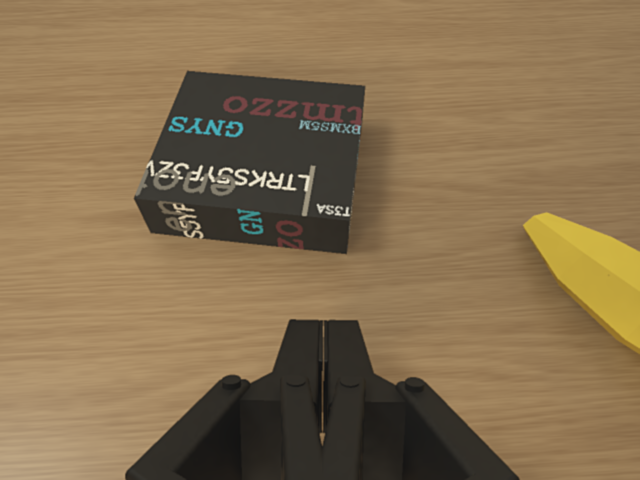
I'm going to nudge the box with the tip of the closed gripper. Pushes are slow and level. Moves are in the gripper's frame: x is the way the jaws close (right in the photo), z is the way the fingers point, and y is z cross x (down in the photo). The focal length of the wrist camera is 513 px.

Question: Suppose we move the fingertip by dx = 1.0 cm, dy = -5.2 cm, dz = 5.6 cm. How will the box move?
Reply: It slides, and turns counterclockwise by about 25° (seen from above).
